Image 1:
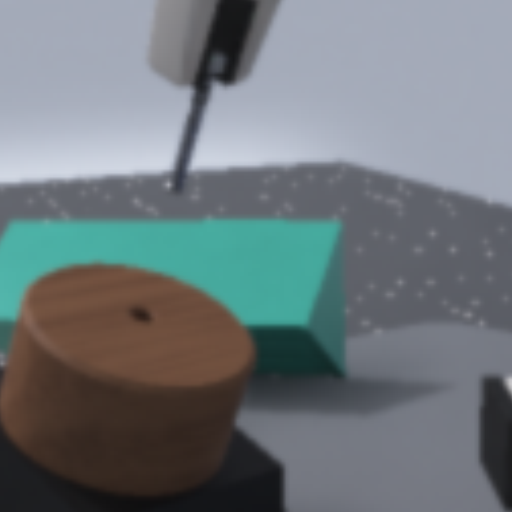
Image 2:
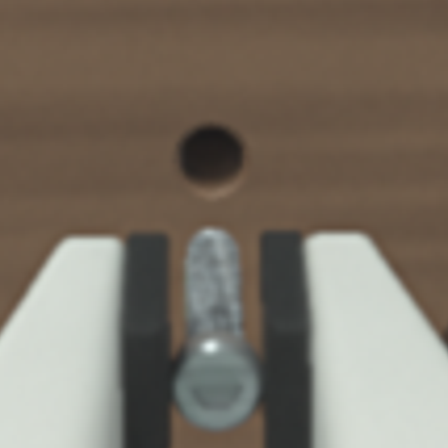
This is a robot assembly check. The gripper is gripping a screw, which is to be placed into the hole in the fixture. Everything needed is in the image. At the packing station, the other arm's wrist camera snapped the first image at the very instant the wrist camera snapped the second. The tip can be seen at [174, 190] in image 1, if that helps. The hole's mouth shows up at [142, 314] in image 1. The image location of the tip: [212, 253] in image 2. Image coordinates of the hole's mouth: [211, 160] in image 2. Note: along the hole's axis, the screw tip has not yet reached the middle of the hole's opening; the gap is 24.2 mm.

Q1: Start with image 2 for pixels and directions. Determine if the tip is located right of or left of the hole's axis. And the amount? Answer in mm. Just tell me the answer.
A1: left, 0.1 mm
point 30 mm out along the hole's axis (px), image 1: [185, 161]
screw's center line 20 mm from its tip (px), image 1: [204, 82]
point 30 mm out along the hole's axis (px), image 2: [214, 291]
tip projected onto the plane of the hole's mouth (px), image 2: [210, 152]
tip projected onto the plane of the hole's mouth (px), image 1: [140, 312]
